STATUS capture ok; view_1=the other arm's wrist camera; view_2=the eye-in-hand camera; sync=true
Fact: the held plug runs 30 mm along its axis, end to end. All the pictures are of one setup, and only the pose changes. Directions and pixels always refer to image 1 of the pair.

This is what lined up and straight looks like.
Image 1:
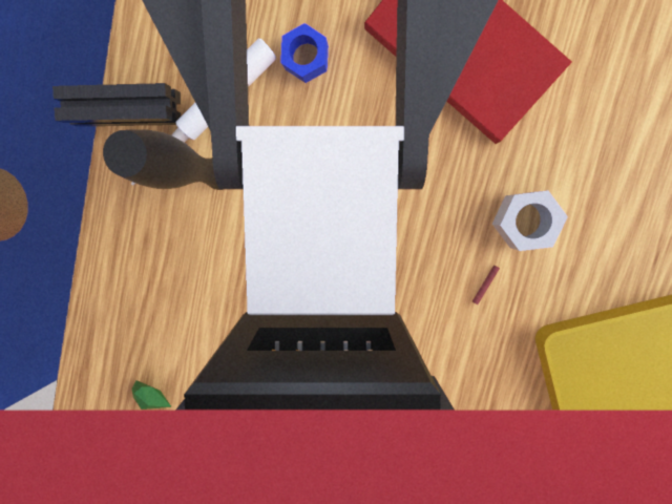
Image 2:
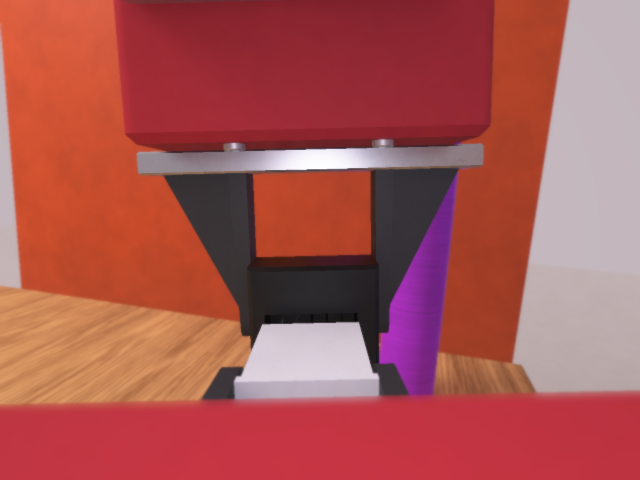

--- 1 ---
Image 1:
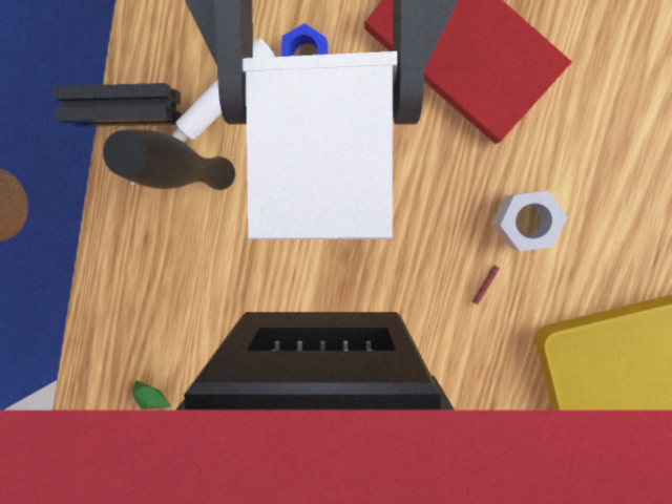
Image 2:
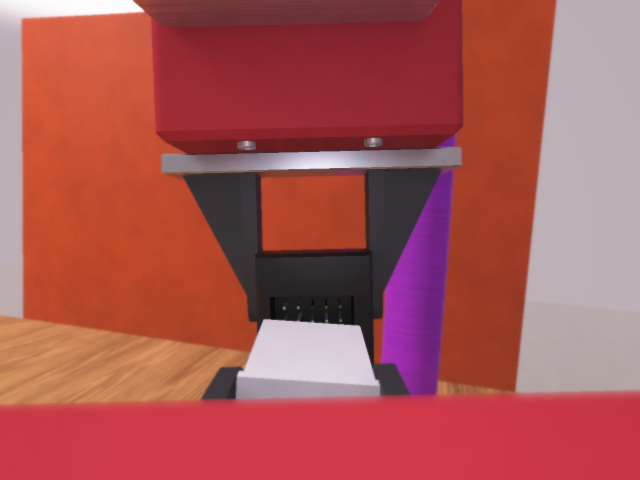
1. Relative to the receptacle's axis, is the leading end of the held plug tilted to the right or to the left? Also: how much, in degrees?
0 degrees

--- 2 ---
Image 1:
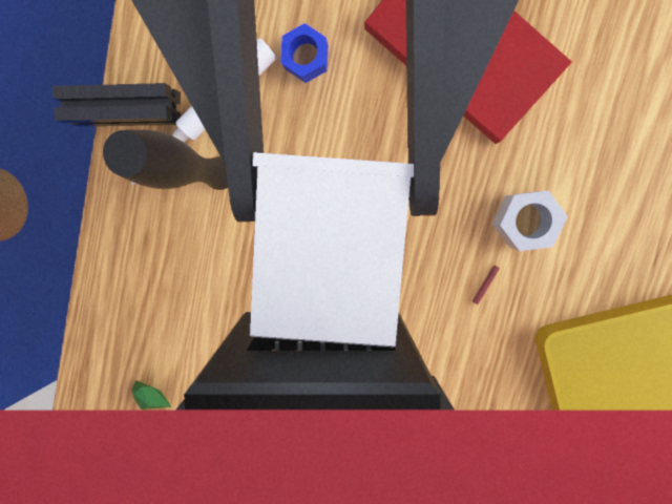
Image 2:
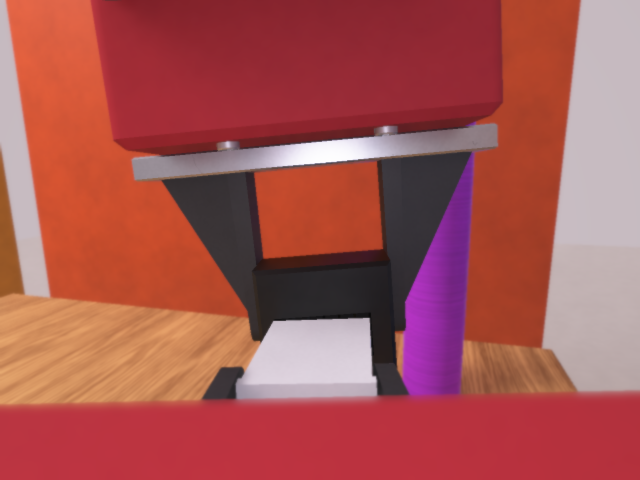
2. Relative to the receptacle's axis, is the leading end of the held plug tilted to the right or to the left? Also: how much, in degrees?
Left, 4 degrees

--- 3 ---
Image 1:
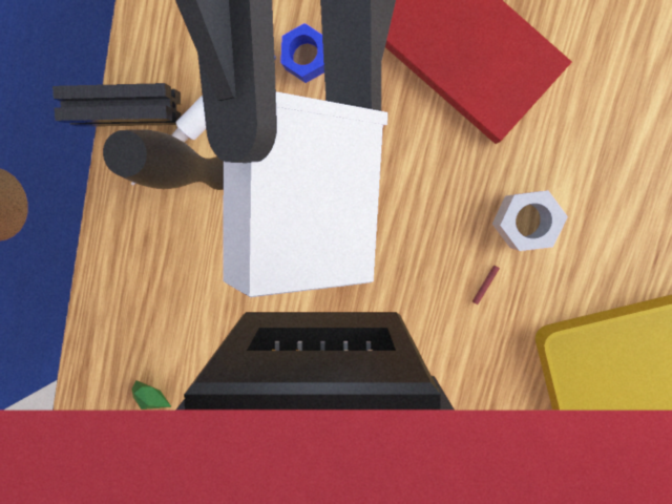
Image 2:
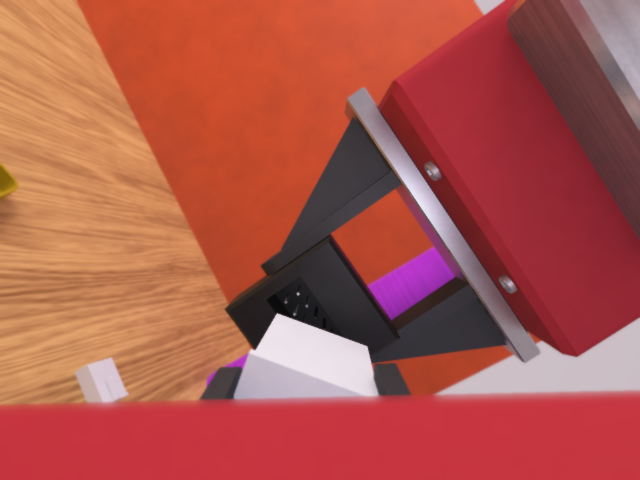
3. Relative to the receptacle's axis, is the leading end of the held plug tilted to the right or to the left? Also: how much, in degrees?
Left, 3 degrees
